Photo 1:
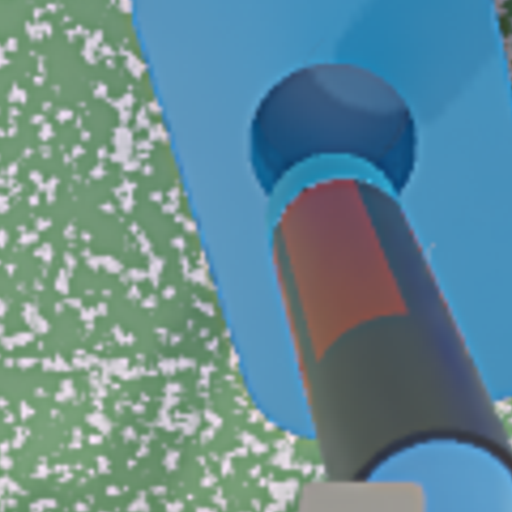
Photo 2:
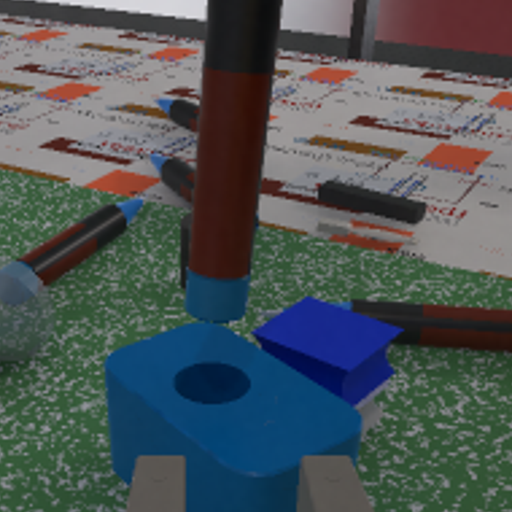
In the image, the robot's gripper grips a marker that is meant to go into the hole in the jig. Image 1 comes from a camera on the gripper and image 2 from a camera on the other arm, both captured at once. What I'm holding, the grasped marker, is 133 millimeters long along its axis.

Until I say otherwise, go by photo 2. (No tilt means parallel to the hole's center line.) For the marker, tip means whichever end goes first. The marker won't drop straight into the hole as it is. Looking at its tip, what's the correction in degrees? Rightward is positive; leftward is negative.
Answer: +4°

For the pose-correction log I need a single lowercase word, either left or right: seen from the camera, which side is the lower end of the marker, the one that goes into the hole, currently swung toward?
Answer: left

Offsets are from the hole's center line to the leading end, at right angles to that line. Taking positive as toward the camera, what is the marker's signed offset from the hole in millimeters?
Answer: +1 mm

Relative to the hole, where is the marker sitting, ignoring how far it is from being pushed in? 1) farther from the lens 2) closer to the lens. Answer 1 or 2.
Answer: 2

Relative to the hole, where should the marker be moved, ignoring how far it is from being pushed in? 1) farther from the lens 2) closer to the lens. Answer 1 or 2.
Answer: 1

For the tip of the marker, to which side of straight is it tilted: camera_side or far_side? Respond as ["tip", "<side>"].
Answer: ["tip", "camera_side"]

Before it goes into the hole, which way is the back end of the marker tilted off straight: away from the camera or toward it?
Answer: The back end is tilted 6° away from the camera.

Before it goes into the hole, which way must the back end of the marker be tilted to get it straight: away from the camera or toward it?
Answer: The back end must be tilted 6° toward the camera.
